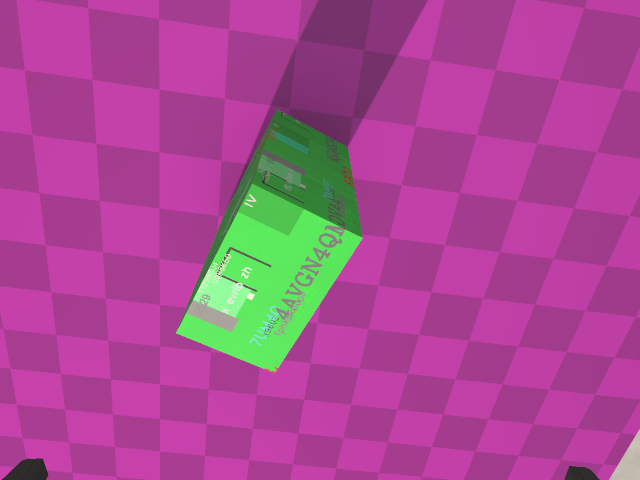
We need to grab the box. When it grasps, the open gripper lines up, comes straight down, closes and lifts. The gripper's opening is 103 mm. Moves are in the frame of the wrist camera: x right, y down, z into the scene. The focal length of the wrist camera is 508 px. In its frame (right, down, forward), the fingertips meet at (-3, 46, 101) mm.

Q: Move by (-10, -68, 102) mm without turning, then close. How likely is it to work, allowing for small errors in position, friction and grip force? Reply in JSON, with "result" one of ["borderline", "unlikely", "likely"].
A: {"result": "likely"}
